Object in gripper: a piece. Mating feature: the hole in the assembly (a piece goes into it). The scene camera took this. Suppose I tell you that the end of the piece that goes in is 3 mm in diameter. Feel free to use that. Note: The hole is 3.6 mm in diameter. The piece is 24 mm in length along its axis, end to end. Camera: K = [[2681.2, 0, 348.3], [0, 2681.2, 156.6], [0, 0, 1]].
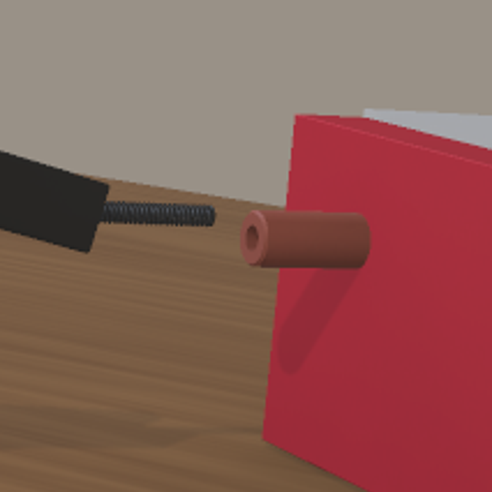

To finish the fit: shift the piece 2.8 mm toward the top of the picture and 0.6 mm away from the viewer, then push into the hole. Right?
No. That move goes the wrong way. Swing the piece's back end 4° toward the viewer, pivoting on its tip. Move the piece 2.8 mm toward the bottom of the picture and 0.6 mm away from the viewer. Then slide it straight in.
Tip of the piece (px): [211, 215]
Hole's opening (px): [251, 238]
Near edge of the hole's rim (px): [258, 238]
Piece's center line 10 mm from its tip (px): [140, 213]
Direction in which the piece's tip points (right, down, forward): [0.89, 0.04, 0.44]
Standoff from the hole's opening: 6.4 mm
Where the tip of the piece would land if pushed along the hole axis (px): [254, 217]
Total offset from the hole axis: 2.9 mm
